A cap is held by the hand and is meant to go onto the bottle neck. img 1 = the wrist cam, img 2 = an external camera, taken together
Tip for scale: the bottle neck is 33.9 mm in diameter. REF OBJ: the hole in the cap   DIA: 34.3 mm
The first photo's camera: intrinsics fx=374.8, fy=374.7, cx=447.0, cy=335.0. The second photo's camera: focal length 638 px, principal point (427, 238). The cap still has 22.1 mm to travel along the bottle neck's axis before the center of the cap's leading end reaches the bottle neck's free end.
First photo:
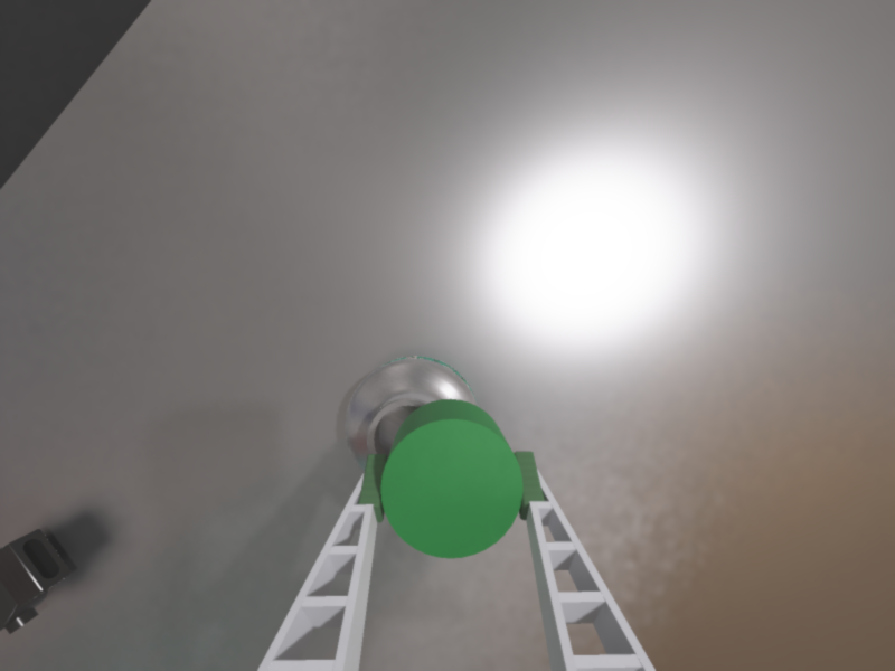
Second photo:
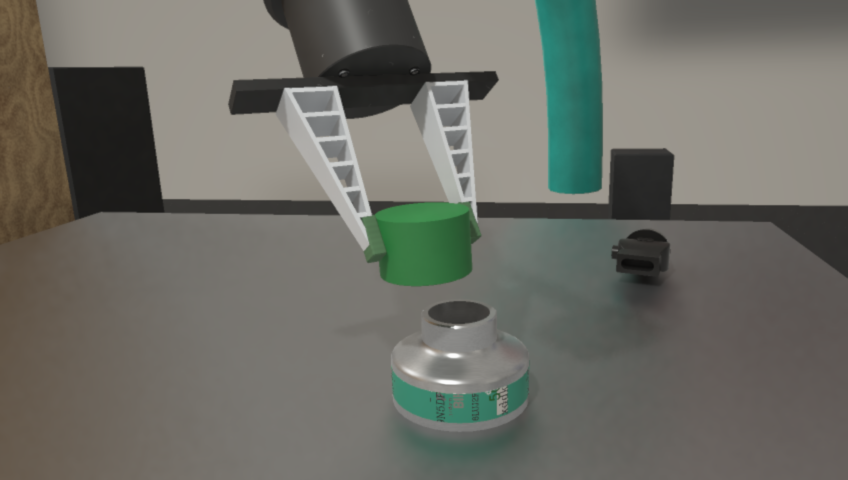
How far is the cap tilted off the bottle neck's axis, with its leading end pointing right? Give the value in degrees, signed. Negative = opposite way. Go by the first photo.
-2.1
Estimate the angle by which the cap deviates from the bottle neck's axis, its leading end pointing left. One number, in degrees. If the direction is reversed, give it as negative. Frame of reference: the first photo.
2.1
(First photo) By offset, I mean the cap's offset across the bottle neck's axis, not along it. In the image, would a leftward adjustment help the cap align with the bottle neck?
Yes
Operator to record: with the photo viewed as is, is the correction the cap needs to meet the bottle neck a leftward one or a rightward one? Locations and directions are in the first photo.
Leftward
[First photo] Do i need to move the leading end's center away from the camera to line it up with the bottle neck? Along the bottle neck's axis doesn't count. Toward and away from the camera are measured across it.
Yes
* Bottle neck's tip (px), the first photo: (408, 439)
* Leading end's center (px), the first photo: (449, 455)
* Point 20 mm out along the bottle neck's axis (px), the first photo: (402, 456)
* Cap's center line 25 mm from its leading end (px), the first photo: (452, 488)
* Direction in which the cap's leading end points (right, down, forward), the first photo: [-0.03, -0.05, 1.00]
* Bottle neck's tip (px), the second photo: (458, 311)
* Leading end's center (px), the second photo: (426, 271)
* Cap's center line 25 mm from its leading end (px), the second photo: (421, 214)
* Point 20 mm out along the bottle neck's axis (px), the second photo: (458, 269)
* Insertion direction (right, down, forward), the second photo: [0.03, 0.97, 0.26]
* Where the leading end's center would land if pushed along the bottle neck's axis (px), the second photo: (427, 320)
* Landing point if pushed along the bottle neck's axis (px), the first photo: (449, 436)
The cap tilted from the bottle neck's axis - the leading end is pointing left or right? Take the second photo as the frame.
Right
